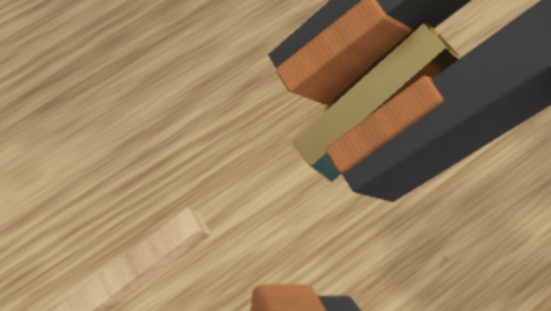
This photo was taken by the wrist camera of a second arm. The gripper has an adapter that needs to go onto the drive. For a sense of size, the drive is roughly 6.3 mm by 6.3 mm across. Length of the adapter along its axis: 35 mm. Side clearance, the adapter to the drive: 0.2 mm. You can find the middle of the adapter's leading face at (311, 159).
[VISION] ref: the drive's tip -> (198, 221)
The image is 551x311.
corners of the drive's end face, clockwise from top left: (185, 207), (199, 213), (212, 235), (197, 230)
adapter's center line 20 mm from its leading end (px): (385, 94)
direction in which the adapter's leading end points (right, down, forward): [-0.63, 0.63, 0.45]
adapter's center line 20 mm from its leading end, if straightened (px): (390, 100)
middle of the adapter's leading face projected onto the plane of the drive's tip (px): (212, 233)
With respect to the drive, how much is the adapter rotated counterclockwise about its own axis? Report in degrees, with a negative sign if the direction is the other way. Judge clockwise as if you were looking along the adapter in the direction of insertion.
5.5
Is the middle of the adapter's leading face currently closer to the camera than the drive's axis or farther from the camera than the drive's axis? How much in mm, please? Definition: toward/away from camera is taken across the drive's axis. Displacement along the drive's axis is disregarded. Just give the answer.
2.4 mm farther
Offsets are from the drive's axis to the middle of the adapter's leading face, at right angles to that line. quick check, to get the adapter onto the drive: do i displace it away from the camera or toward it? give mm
toward the camera, 2.4 mm
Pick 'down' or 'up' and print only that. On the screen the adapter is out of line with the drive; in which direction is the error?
down
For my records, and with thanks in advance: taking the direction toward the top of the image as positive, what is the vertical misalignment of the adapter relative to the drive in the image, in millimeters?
-4.0 mm
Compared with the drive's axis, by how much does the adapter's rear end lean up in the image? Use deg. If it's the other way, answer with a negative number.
4.6
